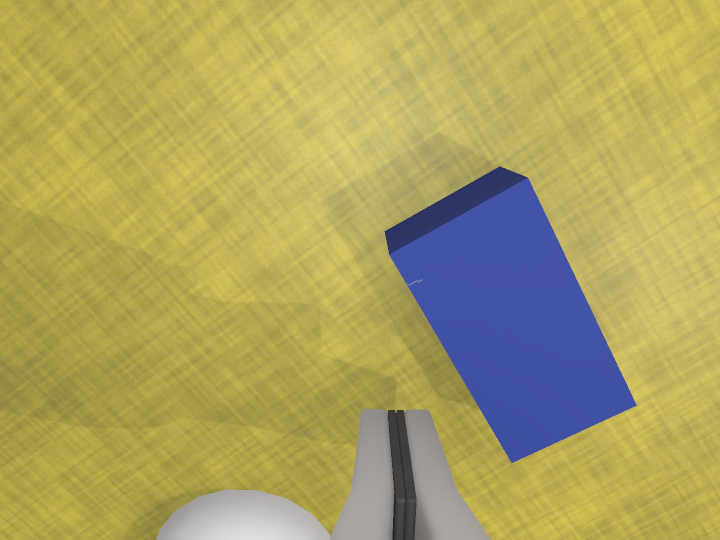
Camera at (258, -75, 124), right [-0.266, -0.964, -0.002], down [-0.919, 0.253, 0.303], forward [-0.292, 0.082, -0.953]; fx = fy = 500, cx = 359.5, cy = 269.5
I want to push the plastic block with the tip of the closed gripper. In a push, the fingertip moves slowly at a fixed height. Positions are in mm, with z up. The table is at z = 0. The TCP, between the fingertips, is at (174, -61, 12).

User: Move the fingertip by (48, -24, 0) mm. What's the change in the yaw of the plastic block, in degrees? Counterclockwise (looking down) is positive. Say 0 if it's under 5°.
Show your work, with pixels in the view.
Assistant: The push goes from (394, 444) to (442, 256).
In the view, it goes mostly up.
The center of mass is at (505, 314).
The push's line passes left of the center of mass.
Pushing up, left of the center of mass, turns it clockwise.
Answer: -31

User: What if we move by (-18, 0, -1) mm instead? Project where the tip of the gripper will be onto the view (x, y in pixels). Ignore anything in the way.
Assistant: (409, 493)
